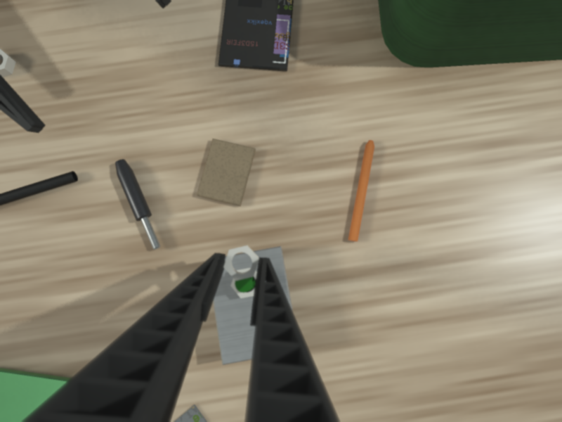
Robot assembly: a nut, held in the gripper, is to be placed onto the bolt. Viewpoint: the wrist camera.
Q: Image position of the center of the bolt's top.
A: (243, 283)

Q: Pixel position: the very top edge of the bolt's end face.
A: (243, 274)

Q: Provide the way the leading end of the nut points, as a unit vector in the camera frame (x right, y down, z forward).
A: [-0.05, 0.07, 1.00]

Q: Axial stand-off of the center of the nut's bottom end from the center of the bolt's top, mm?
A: Can't tell exactly when looking along the axis: probably 0 to 16 mm. A side view would help.

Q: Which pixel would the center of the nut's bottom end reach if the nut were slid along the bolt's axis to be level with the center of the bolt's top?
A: (243, 262)

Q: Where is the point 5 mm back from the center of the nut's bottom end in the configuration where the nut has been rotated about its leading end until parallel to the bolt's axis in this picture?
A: (240, 261)

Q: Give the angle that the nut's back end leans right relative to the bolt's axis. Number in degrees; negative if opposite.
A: +3

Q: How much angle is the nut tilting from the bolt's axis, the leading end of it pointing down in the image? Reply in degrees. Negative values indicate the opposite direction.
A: -5

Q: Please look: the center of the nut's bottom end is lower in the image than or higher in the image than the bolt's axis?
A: Higher

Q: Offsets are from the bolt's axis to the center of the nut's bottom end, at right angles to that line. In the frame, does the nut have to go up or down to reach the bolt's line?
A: It has to go down in the frame.
